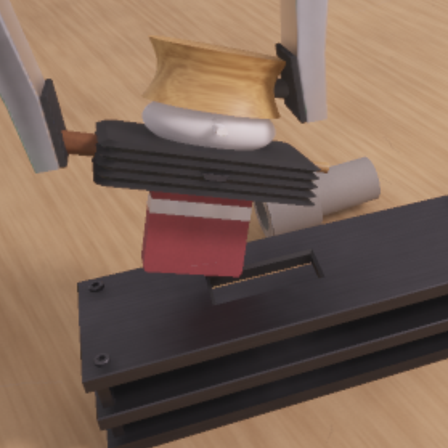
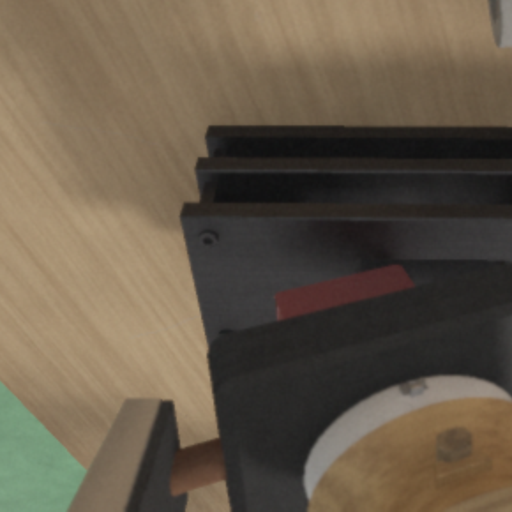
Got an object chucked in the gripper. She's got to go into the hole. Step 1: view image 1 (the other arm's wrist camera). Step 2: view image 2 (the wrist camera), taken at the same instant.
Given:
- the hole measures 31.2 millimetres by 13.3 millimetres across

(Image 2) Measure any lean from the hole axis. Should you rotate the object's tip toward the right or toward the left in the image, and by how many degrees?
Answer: Toward the right, 20°
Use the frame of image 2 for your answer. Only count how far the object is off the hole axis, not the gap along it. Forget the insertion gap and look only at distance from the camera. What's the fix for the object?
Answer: Move it away from the camera.
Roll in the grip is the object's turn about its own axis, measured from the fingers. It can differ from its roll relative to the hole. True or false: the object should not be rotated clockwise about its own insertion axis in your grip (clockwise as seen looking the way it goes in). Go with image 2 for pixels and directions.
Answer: False
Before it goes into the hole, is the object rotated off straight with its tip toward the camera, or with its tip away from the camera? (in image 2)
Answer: It's rotated with its tip away from the camera.
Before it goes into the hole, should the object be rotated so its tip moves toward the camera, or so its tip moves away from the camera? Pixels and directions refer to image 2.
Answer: It should be rotated so its tip moves toward the camera.
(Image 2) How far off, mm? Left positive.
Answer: 20 mm
